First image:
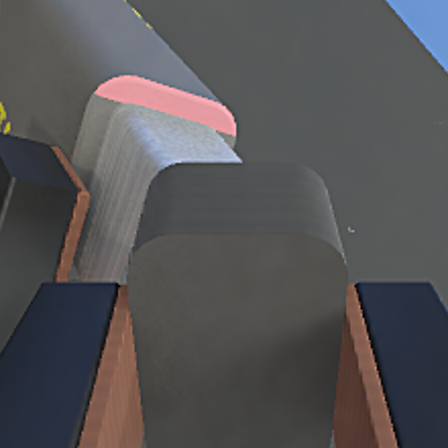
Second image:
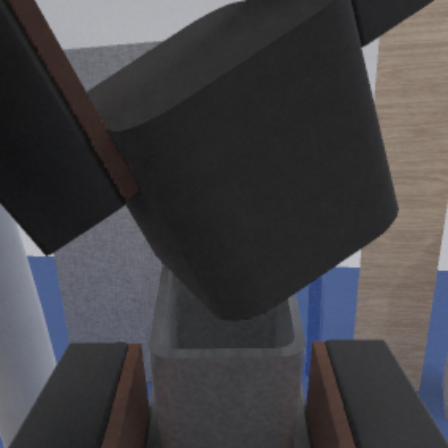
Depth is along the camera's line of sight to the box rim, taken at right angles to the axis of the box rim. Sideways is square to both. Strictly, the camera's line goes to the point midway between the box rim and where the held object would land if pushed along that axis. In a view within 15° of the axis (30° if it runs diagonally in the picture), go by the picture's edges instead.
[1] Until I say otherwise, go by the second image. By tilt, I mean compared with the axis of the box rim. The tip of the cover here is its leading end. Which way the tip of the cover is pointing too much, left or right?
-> It points too much to the right.
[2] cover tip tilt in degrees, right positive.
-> 23.9
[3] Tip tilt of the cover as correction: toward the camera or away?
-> As correction, the tip should be tilted 3.3° toward the camera.
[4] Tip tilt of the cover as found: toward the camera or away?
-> As found, the tip is tilted 3.3° away from the camera.
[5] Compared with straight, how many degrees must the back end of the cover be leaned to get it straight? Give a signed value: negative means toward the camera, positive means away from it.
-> +3.3°
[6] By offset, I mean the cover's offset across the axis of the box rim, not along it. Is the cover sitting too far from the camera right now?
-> Yes
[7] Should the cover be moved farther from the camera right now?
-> No
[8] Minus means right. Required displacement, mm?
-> 3.9 mm
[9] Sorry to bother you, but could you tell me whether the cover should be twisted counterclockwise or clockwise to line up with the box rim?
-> Clockwise
